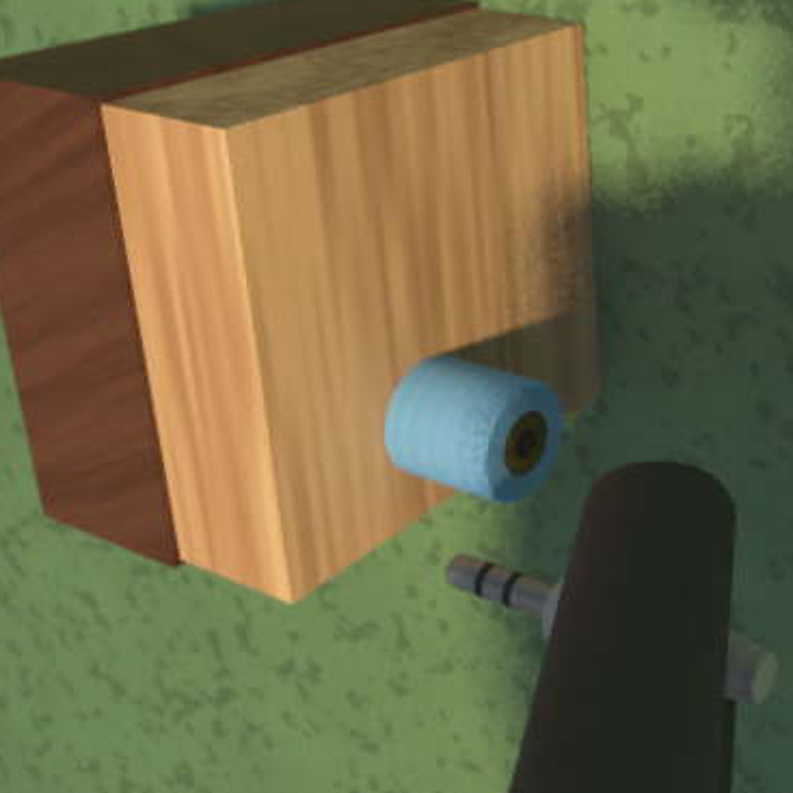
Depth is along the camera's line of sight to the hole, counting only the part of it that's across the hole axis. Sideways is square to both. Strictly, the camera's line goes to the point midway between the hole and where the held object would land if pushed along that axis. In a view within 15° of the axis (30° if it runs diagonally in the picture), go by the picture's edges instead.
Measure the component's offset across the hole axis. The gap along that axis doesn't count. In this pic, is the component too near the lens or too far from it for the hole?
Too near
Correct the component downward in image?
No
